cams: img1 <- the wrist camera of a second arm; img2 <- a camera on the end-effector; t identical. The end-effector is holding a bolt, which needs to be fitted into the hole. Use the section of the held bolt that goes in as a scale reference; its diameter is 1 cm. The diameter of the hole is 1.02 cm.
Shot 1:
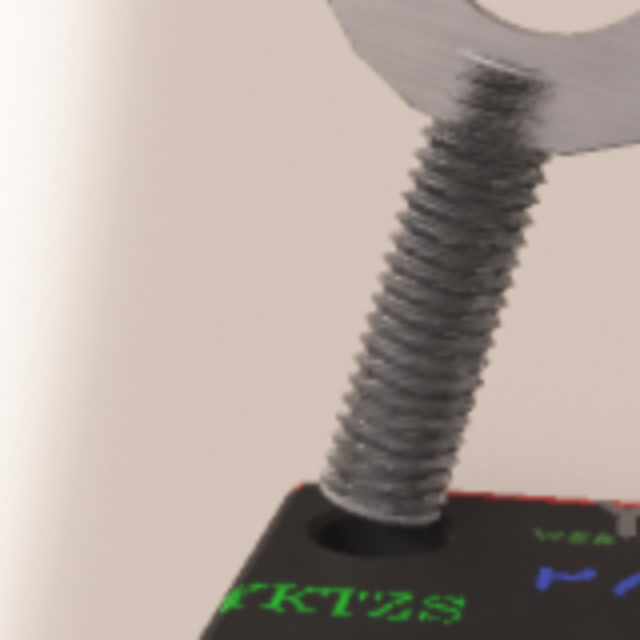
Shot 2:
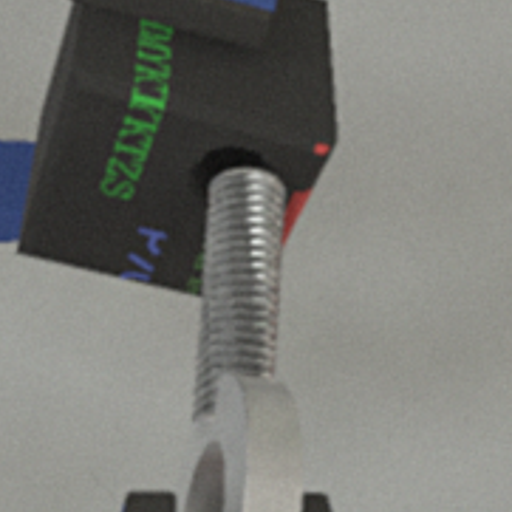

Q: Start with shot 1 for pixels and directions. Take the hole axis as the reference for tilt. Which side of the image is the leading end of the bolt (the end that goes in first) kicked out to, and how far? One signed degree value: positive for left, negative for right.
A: 15°
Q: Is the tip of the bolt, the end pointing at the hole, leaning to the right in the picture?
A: No
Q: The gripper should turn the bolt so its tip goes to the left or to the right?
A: So the tip goes to the right.
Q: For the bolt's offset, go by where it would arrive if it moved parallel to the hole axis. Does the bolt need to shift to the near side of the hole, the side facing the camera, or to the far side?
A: near
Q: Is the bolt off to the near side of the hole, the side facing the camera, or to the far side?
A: far
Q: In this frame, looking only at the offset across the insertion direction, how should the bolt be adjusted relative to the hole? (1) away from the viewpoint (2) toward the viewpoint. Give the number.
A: 2
